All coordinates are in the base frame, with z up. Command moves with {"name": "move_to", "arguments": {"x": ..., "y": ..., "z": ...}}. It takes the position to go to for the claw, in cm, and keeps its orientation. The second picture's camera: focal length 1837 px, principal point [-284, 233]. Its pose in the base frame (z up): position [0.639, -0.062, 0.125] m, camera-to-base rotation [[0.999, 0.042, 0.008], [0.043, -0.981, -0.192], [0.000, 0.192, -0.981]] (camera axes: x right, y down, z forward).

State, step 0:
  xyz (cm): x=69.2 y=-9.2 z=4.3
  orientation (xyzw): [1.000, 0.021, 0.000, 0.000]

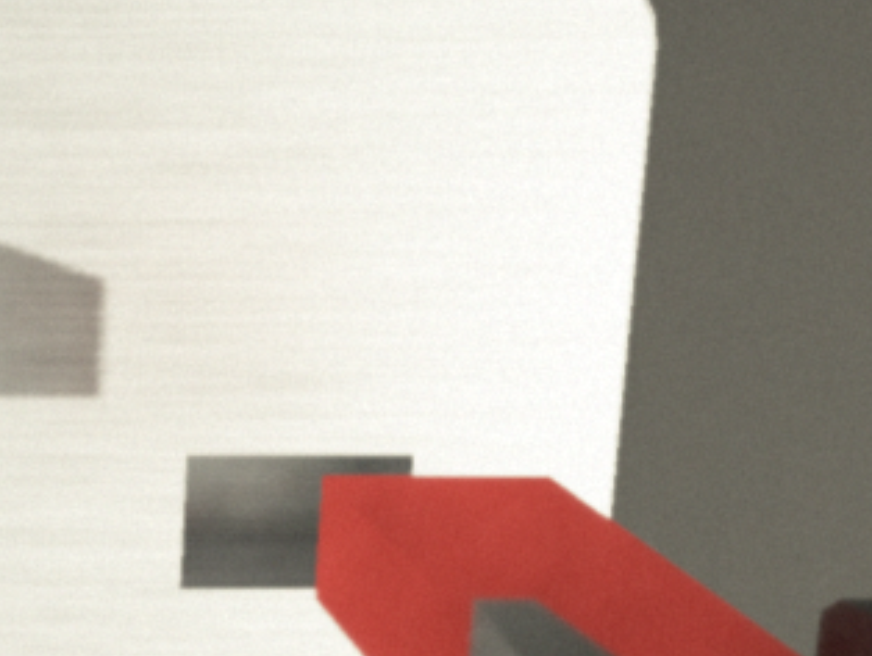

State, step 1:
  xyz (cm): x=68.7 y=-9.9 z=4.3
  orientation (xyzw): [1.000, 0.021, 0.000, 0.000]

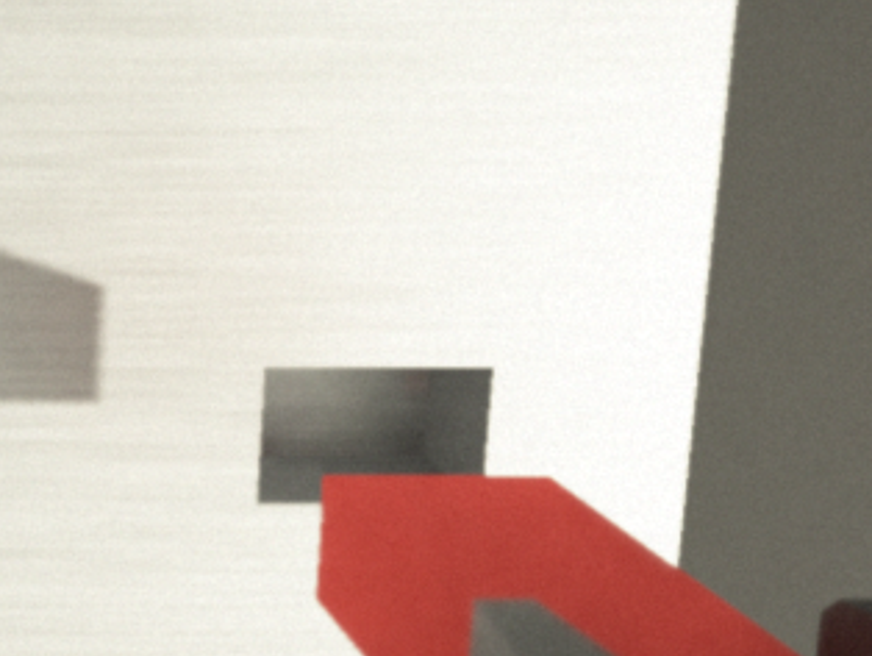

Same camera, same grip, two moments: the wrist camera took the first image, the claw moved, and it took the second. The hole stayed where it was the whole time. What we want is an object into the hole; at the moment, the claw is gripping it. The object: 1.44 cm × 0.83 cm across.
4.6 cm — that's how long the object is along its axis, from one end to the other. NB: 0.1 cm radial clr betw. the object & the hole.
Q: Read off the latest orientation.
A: [1.000, 0.021, 0.000, 0.000]
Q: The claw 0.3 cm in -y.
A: {"name": "move_to", "arguments": {"x": 68.7, "y": -10.2, "z": 4.3}}
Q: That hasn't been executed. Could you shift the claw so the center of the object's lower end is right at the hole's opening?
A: {"name": "move_to", "arguments": {"x": 68.9, "y": -9.7, "z": 2.8}}
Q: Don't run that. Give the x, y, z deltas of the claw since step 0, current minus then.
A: x=-0.5 y=-0.7 z=0.0
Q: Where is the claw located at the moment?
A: x=68.7 y=-9.9 z=4.3
